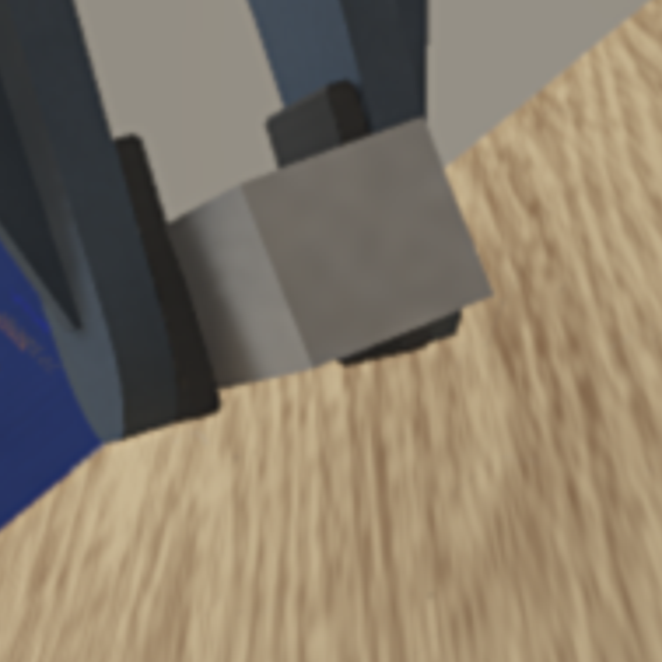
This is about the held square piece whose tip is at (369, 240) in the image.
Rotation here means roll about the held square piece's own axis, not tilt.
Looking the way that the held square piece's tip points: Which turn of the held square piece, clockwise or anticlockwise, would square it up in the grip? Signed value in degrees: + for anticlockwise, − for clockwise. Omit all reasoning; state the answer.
5

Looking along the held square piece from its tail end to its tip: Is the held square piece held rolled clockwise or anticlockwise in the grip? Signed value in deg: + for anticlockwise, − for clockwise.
-5

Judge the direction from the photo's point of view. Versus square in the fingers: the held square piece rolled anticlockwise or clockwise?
anticlockwise
